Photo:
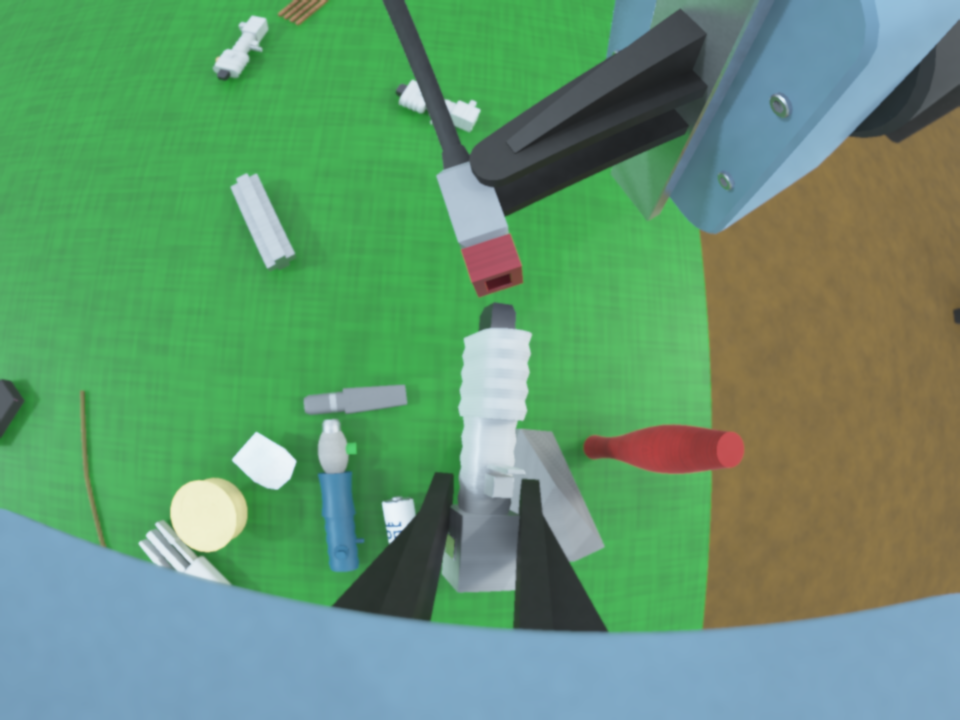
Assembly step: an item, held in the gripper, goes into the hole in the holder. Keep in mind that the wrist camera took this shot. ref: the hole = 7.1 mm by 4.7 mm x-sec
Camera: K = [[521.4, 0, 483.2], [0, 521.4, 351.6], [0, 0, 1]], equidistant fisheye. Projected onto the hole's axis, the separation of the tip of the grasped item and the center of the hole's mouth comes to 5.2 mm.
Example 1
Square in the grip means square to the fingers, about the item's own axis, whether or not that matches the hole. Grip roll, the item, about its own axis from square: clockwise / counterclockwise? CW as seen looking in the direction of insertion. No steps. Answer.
Clockwise
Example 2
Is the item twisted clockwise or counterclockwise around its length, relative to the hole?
Clockwise
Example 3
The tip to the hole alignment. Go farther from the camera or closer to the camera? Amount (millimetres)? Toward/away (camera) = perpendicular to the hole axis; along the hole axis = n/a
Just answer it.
4.5 mm farther
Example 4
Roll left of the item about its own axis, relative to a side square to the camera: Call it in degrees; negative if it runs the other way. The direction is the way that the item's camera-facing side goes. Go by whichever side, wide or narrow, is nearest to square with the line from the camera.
-20
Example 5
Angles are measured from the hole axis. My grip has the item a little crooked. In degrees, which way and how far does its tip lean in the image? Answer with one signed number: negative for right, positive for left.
-22°
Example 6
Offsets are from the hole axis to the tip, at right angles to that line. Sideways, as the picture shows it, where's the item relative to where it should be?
Too far left
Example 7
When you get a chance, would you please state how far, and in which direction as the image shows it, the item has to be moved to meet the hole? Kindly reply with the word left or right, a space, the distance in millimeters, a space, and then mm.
right 1.5 mm
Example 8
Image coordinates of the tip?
x=498, y=306
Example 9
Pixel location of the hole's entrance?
x=499, y=282
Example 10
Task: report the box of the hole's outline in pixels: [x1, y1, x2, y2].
[485, 273, 511, 291]
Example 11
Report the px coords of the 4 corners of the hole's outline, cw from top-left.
x=485, y=281, x=510, y=273, x=511, y=283, x=488, y=291
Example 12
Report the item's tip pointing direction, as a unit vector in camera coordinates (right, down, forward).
[0.07, -0.99, 0.13]
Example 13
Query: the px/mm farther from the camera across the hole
1.4
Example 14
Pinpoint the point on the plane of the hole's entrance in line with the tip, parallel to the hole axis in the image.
x=489, y=278
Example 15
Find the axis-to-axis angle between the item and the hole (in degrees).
22
